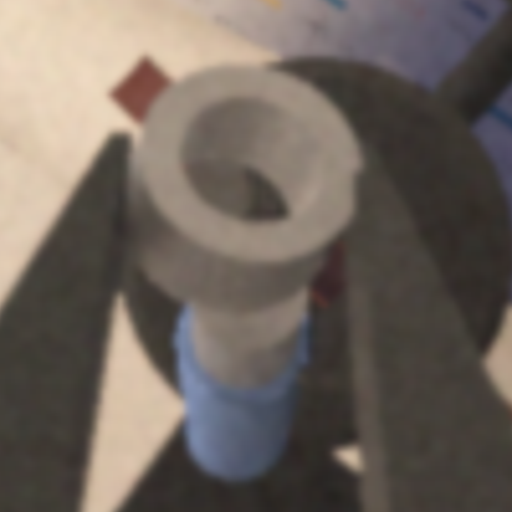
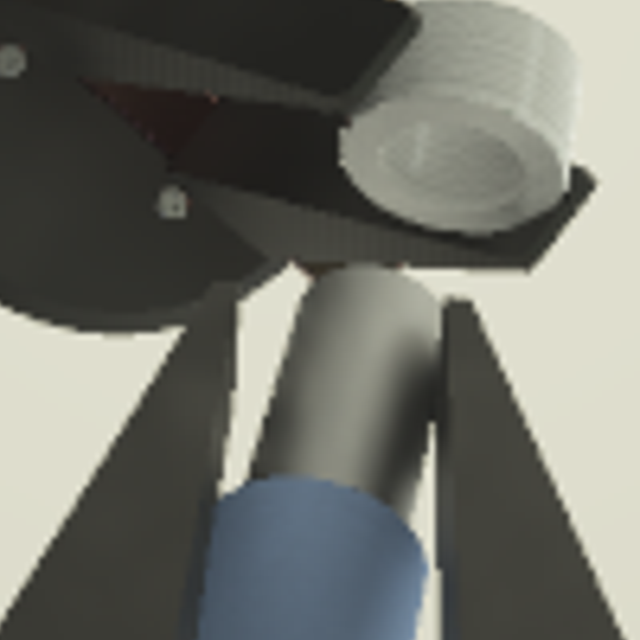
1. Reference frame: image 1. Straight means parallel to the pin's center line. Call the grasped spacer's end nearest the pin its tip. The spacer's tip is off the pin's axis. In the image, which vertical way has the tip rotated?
Down
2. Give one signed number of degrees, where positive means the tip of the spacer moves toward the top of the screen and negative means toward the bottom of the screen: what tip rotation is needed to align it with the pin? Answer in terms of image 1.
13
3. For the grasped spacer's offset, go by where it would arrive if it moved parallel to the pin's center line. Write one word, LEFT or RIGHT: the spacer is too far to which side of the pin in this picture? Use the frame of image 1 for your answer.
LEFT
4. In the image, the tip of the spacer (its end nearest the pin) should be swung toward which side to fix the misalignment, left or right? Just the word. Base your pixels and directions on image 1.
right
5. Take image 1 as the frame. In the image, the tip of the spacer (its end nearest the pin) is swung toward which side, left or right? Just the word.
left
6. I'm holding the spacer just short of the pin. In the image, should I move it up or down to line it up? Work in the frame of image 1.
down
